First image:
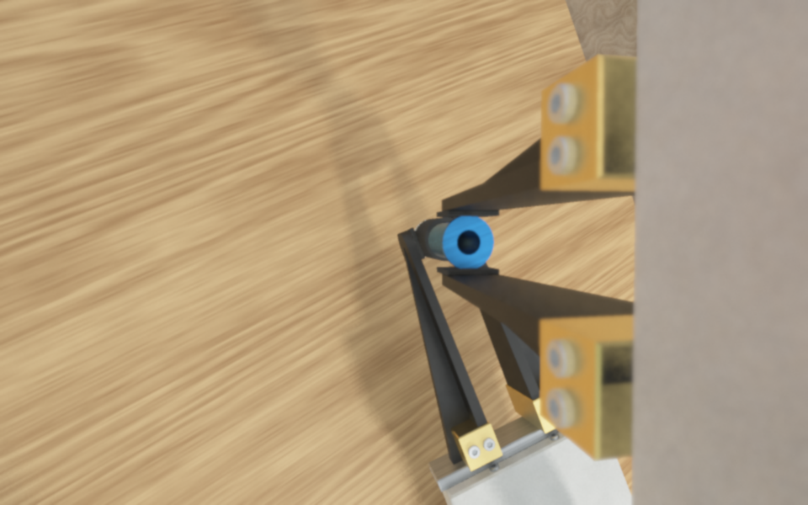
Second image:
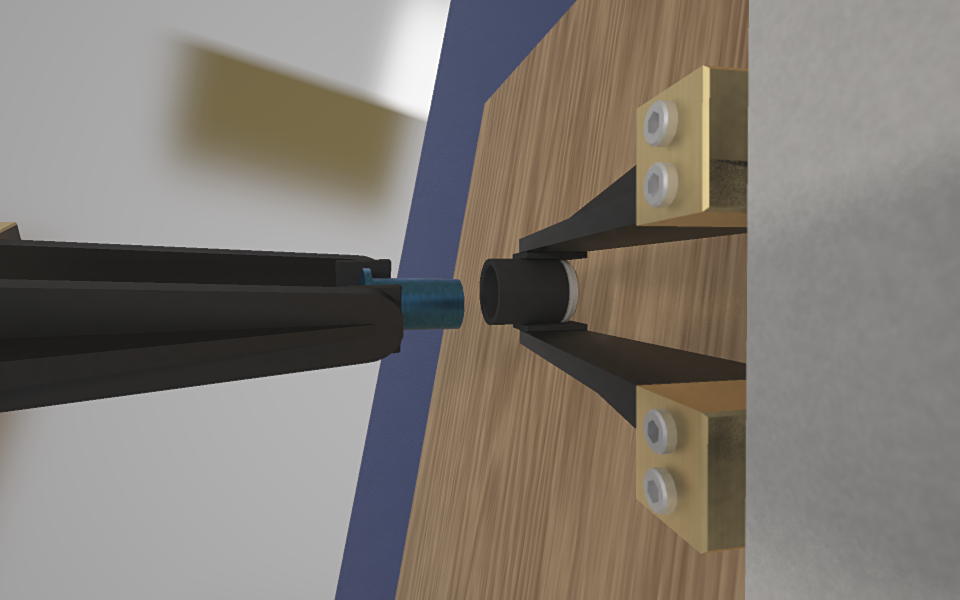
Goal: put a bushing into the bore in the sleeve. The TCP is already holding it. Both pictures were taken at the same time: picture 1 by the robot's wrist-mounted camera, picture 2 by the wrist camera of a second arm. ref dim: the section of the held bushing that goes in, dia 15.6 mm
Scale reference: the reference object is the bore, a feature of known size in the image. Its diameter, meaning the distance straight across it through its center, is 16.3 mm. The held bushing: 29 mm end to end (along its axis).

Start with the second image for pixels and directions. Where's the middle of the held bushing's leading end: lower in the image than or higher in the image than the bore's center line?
lower

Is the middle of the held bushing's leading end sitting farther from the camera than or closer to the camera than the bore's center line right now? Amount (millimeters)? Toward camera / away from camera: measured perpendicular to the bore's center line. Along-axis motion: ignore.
farther, 1.3 mm
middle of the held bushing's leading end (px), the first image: [445, 240]
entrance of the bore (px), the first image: [446, 239]
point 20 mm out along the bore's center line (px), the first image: [460, 240]
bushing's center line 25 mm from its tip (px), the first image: [465, 242]
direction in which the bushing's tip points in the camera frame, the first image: [-0.24, -0.05, 0.97]
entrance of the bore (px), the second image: [489, 292]
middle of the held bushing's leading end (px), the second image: [457, 304]
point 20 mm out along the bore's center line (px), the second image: [426, 292]
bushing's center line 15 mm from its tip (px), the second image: [409, 304]
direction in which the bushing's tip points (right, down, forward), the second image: [0.95, 0.00, 0.33]
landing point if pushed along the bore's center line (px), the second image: [488, 303]
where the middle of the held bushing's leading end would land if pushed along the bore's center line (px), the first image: [438, 239]

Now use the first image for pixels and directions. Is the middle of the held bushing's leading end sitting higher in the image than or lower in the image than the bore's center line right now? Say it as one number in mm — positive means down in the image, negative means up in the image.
0.5
